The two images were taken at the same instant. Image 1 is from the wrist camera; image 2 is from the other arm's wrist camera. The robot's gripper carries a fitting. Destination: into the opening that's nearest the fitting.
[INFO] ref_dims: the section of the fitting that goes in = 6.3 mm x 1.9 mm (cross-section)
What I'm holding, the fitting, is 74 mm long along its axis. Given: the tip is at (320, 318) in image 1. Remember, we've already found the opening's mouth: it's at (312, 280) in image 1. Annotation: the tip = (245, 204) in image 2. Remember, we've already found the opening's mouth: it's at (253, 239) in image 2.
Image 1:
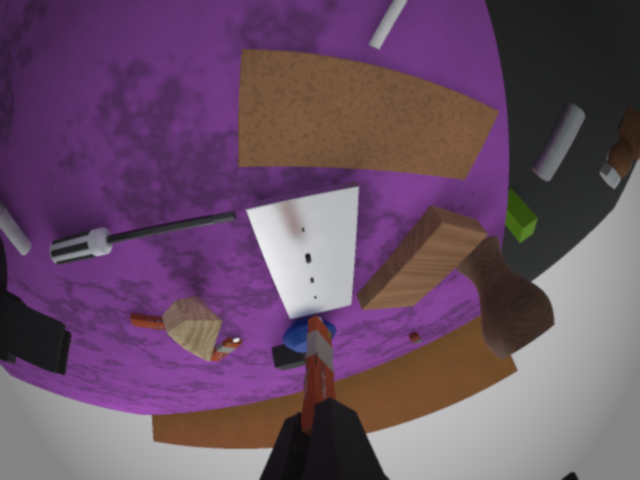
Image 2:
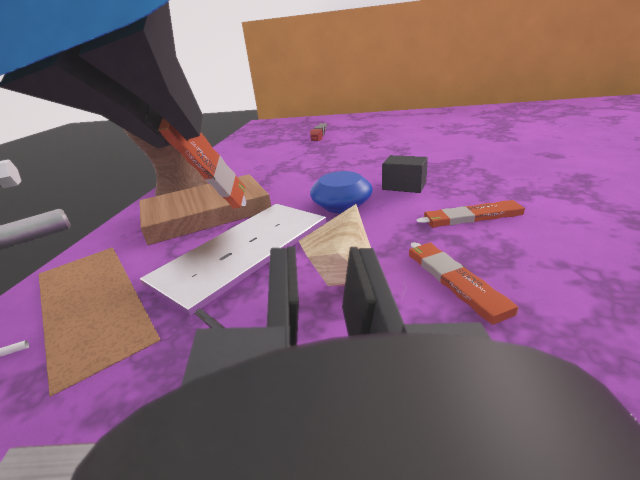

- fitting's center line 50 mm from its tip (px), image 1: (320, 386)
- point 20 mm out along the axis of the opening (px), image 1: (319, 308)
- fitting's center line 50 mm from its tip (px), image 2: (199, 152)
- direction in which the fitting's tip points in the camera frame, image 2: [0.29, 0.44, 0.85]
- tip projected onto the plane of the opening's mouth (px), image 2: (253, 240)
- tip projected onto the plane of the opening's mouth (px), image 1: (310, 280)
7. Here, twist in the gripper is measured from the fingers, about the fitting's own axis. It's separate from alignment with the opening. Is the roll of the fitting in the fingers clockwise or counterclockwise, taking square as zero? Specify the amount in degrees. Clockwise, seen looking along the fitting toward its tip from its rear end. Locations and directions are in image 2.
Unclear from this view: somewhere between 35° clockwise and 7° clockwise. I'd look again from closer, or from another side.
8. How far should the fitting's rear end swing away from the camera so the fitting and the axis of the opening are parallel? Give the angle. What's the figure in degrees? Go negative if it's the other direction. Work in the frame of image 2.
28
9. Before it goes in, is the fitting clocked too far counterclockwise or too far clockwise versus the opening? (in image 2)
counterclockwise
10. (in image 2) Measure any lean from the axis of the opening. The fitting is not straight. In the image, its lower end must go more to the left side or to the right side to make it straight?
left
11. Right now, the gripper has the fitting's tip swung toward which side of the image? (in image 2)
Right
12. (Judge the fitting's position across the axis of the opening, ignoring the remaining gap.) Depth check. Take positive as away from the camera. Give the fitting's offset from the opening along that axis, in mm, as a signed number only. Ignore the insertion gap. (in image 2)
-1
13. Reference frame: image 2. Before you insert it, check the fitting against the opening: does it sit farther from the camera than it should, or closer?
Closer
